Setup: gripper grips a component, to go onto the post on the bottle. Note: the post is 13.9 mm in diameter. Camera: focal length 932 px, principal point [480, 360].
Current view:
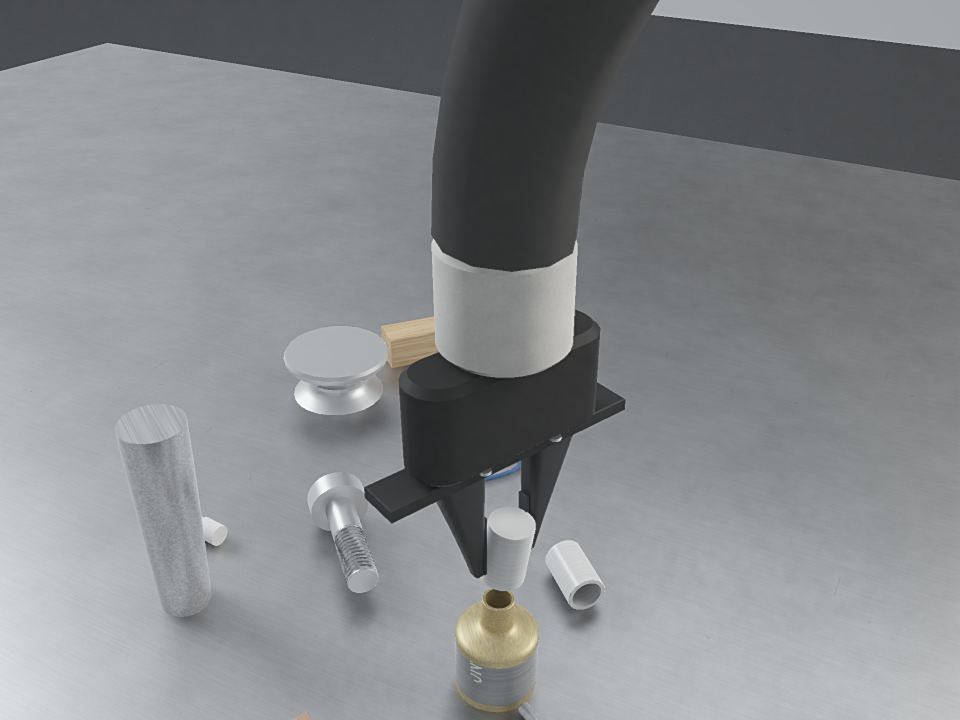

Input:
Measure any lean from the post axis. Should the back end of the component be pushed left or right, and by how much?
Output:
Left, 6°
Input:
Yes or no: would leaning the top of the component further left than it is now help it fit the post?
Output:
yes
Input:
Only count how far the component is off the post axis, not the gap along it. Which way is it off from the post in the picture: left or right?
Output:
Right
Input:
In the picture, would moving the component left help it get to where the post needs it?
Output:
Yes
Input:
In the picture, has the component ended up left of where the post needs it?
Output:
No
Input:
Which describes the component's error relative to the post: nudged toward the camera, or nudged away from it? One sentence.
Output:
It's nudged away from the camera.
